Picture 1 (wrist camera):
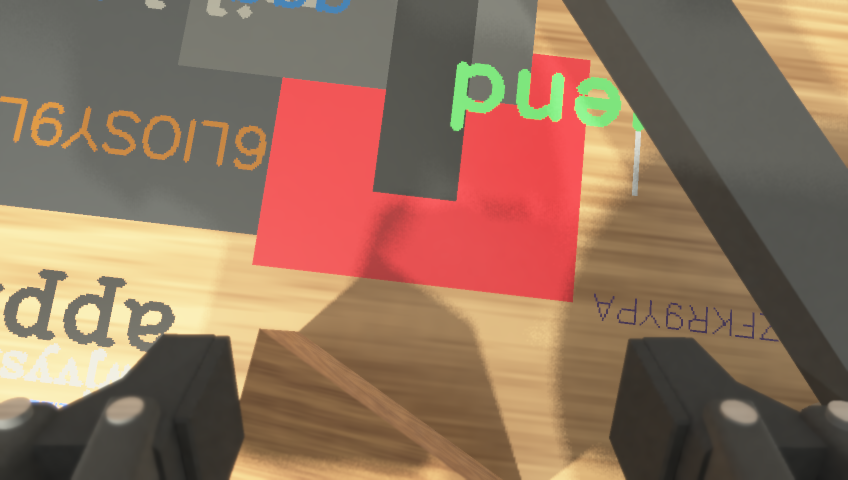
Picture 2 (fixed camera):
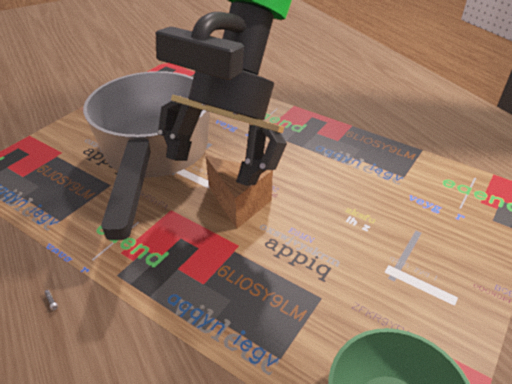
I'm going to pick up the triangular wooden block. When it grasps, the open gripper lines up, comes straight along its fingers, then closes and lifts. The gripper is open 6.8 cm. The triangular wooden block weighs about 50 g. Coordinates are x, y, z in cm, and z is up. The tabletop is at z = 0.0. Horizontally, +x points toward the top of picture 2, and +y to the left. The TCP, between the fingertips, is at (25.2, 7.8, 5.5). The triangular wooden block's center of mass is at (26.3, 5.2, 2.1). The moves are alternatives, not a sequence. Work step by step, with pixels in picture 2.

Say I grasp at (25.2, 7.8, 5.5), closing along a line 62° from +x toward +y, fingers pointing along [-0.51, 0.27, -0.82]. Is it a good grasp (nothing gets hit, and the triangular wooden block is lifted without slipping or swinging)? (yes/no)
Open fingertips: (181, 160) and (240, 181)
Their height above the table: 5.5 cm
Way in: clear.
Between the pads: nothing. They close 0.7 cm short of it.
Answer: no

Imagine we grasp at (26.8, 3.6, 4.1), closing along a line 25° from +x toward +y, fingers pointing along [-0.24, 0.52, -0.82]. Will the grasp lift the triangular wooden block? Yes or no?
Open fingertips: (239, 154) and (267, 192)
Their height above the table: 4.1 cm
Way in: clear.
The fingers overlap it by 1.0 cm from their tips.
They meet a corner or a slope.
That's too steep for friction to hold.
Answer: No

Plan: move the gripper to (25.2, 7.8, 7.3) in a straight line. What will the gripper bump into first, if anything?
Path of the gripper's tip: (210, 171) to (209, 156)
Height above the table: 5.5 cm to 7.3 cm
Nothing is in the way.
Answer: Nothing

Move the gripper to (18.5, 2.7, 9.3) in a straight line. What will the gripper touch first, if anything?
Path of the gripper's tip: (210, 171) to (263, 187)
Height above the table: 5.5 cm to 9.3 cm
Nothing is in the way.
Answer: Nothing

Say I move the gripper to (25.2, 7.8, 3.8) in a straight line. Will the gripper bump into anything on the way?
Path of the gripper's tip: (210, 171) to (211, 184)
Height above the table: 5.5 cm to 3.8 cm
After 0.7 cm, a finger hits the triangular wooden block at (249, 187).
Answer: Yes

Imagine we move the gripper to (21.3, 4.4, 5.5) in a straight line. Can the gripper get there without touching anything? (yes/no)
Path of the gripper's tip: (210, 171) to (243, 198)
Height above the table: 5.5 cm to 5.5 cm
Nothing is in the way.
Answer: yes
